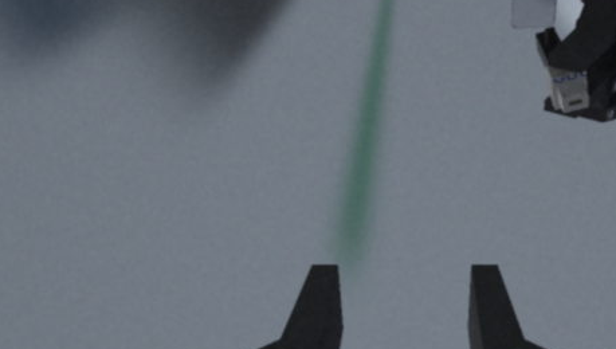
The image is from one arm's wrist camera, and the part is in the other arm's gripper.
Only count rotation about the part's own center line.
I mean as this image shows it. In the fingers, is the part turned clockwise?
no

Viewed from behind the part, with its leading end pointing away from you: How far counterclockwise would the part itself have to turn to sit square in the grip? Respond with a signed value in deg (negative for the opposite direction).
10
